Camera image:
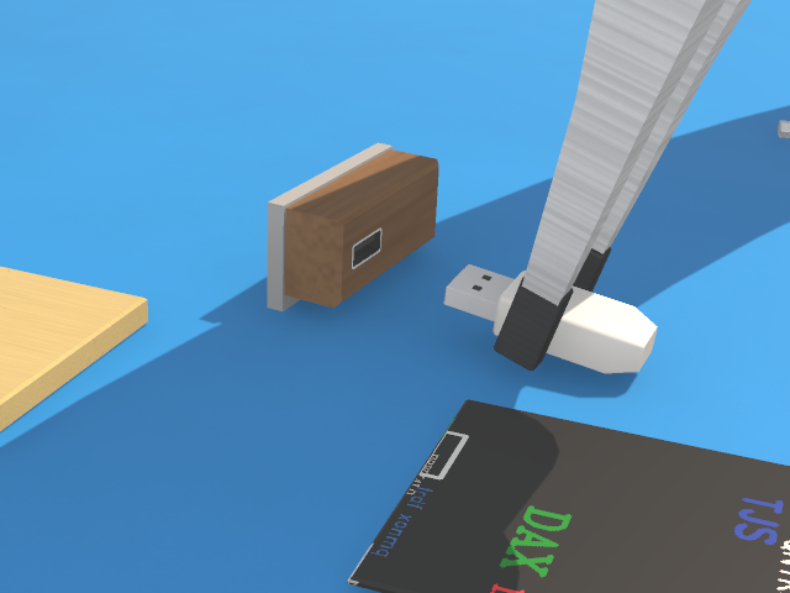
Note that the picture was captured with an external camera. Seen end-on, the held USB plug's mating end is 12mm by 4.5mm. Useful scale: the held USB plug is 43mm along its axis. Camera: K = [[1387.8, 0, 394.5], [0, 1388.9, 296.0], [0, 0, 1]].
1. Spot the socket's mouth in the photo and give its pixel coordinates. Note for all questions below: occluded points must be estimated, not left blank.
x=366, y=248
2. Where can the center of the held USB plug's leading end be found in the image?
x=455, y=283
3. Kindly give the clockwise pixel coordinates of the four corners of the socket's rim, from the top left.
x=353, y=247, x=380, y=229, x=379, y=249, x=352, y=267
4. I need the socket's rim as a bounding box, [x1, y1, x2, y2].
[352, 229, 380, 267]
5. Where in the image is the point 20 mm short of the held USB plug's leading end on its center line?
x=543, y=313
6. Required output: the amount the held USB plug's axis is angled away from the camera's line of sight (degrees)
73.7
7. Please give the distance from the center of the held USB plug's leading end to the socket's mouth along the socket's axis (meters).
0.0232
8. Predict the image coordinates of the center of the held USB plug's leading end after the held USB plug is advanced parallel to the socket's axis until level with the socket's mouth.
x=360, y=259
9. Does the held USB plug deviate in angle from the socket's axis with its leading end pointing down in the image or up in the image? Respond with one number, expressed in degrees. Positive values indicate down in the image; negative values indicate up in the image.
-4.7
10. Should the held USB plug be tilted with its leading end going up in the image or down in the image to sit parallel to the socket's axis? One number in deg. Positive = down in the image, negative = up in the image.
4.7
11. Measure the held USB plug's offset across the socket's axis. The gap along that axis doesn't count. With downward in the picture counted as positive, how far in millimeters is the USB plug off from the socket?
+2.8 mm
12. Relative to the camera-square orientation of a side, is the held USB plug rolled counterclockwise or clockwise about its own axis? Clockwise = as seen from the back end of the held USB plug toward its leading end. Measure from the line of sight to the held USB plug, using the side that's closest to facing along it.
counterclockwise
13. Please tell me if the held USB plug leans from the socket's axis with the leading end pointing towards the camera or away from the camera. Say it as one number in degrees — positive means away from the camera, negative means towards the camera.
-5.4
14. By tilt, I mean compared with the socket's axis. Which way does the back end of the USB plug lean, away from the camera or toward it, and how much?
Away from the camera, 5.4 degrees.
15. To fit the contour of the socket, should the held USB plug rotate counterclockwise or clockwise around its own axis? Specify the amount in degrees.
3.6 degrees clockwise
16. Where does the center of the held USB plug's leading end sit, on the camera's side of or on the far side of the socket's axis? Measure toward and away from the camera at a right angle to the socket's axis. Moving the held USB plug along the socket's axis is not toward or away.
camera's side
